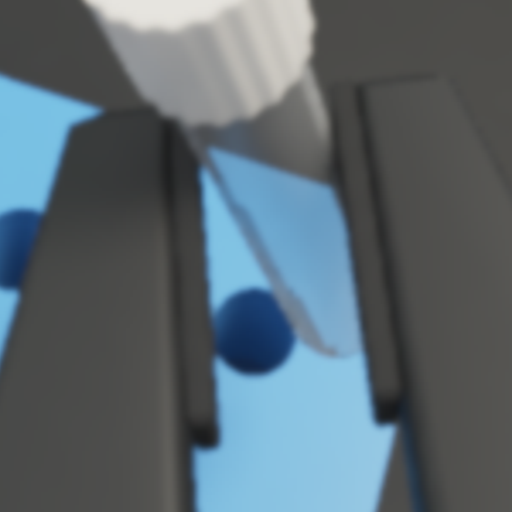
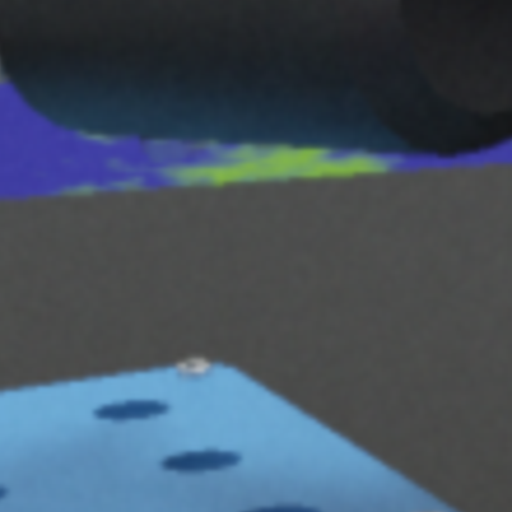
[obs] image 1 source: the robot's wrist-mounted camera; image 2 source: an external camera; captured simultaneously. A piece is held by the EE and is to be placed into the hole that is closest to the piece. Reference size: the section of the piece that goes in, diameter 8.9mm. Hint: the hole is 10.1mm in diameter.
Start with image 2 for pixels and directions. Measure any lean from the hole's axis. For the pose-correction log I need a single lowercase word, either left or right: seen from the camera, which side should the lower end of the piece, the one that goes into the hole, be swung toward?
left

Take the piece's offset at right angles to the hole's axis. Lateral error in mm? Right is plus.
8.8 mm

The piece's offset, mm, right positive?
8.8 mm

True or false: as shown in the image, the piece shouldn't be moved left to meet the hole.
False

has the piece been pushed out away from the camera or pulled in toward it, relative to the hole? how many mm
pulled in toward the camera, 3.3 mm

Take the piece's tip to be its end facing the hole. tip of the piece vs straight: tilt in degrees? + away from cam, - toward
+8.4°

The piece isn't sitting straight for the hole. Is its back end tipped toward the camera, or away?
Toward

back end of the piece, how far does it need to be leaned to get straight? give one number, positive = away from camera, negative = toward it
+8.4°
